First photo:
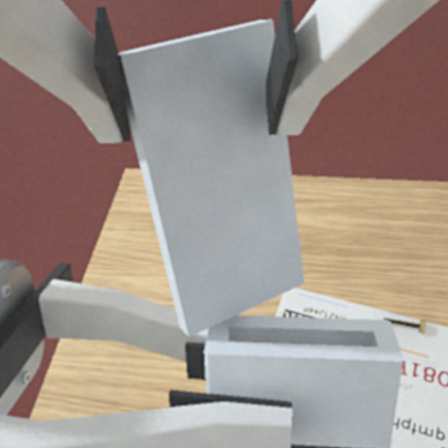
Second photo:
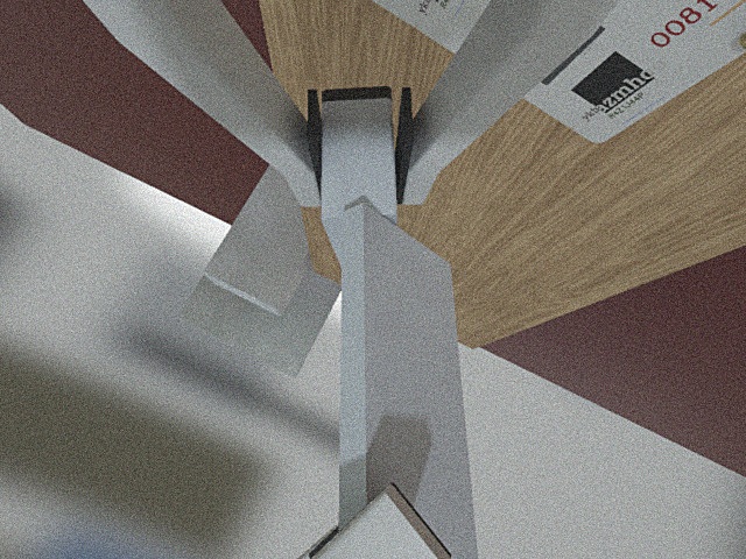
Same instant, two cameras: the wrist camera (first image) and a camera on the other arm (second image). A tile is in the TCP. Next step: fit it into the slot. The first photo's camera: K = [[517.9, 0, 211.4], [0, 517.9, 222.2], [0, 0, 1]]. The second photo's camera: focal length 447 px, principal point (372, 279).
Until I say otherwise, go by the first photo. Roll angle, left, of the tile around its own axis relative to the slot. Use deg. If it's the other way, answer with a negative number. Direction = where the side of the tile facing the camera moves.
-33.6

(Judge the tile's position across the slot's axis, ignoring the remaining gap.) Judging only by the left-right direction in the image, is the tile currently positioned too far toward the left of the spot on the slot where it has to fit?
Yes

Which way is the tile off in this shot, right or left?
It's off to the left.

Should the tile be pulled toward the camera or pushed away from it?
pulled

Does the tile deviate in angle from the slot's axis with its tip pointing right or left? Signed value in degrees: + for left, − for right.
-8.1

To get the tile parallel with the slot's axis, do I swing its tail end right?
Yes

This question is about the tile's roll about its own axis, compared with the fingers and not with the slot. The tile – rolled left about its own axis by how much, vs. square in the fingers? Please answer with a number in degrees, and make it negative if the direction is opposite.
-25.6
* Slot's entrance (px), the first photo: (300, 336)
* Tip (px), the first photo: (244, 305)
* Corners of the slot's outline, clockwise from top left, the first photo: (228, 326), (373, 331), (378, 347), (226, 341)
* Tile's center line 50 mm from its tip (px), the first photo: (218, 161)
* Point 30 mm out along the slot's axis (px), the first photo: (304, 250)
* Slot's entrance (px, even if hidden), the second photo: (366, 251)
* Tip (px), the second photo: (402, 240)
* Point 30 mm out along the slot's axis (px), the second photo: (368, 345)
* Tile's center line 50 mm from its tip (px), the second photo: (411, 428)
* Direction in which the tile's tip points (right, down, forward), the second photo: [-0.02, -0.92, 0.39]
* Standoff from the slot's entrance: 0.003 m
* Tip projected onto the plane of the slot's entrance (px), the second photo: (402, 229)
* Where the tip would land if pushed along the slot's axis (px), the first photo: (244, 313)

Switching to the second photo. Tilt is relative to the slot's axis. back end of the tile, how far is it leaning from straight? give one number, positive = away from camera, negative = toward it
-8.1°

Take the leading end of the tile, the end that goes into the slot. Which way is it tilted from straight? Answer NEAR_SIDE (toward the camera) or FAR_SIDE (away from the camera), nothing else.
FAR_SIDE
